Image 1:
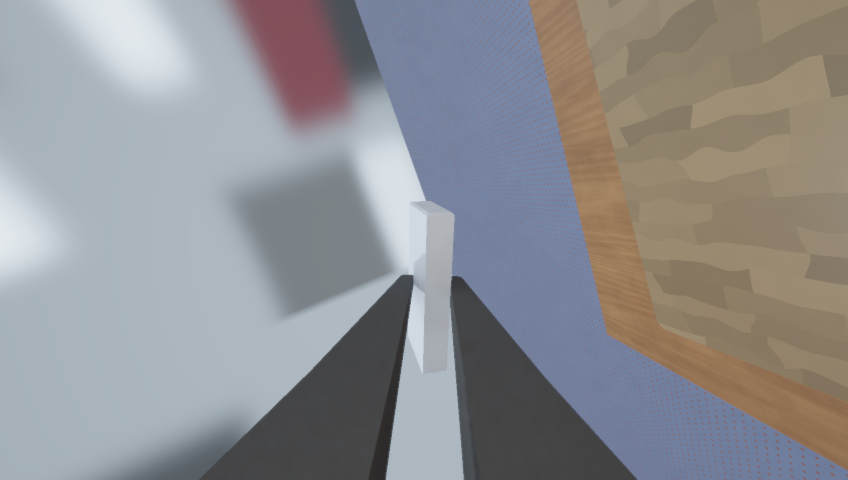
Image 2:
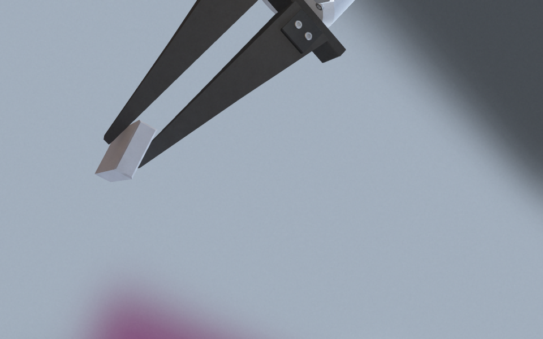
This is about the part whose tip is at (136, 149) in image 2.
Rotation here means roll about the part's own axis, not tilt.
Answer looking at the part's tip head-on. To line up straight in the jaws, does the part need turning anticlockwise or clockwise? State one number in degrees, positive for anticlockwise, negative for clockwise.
-17
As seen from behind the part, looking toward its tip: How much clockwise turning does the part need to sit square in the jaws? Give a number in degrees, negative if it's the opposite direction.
-17
